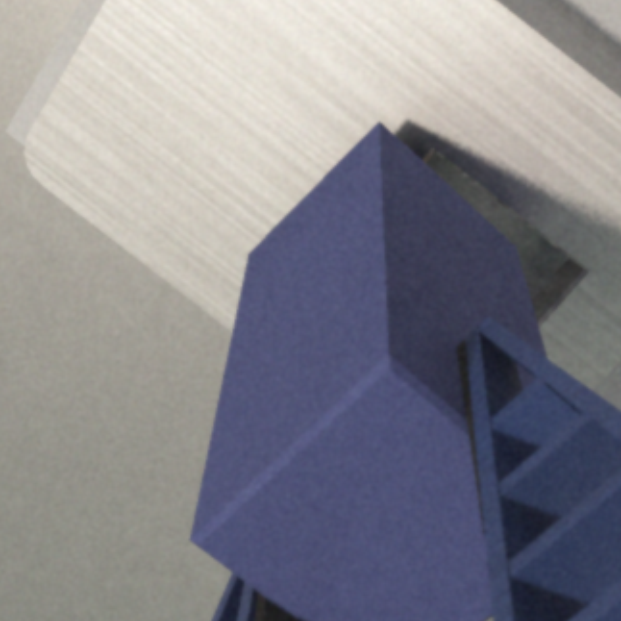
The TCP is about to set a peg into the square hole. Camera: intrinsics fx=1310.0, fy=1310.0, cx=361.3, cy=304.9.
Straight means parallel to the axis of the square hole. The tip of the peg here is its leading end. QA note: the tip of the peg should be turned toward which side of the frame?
Right
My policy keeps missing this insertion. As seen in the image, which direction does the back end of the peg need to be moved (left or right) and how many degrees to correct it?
Left, 15 degrees
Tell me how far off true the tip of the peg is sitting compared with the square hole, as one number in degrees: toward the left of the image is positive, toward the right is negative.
15°
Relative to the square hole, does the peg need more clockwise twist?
No.
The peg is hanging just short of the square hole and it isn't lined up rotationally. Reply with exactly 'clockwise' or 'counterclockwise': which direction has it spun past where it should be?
clockwise
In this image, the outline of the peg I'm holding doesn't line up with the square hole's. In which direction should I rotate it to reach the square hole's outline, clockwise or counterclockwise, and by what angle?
Counterclockwise, 9°.
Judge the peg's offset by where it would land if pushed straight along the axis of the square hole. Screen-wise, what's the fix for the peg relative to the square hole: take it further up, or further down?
Take it further down on the screen.
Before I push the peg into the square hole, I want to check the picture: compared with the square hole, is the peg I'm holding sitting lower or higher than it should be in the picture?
higher
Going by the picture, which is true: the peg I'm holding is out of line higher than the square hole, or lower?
higher
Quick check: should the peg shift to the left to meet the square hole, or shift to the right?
It should shift to the right.
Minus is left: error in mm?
-9 mm
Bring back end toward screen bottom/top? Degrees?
Toward screen top, 3°
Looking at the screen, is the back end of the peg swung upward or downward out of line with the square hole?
downward
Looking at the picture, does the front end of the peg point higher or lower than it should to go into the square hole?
higher
